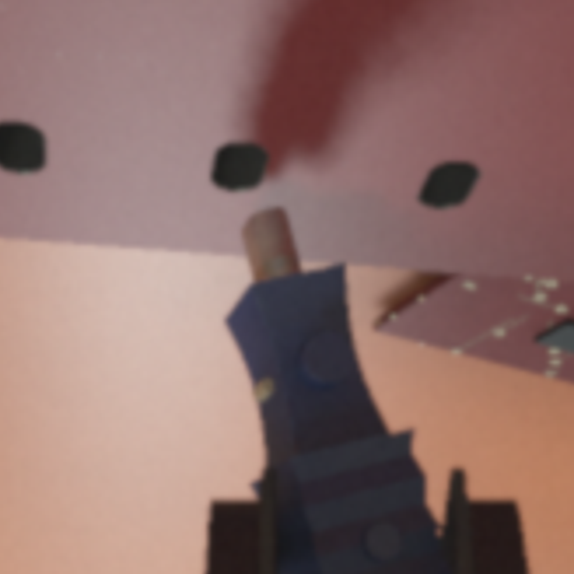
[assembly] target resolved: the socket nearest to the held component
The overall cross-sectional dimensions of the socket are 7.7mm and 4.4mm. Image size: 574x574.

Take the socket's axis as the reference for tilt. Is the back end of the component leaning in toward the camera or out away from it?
away

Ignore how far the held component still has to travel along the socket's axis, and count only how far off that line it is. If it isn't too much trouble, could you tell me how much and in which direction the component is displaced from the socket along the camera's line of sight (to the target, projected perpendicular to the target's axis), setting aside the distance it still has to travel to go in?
3 mm away from the camera

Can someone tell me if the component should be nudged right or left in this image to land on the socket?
It should be nudged left.

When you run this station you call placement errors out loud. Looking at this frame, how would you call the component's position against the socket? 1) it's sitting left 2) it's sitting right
2

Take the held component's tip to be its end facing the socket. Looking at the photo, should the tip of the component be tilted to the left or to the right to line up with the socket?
To the right.

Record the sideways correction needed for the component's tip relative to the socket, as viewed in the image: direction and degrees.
Right, 15°

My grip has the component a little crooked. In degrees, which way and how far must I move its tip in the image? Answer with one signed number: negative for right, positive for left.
-15°
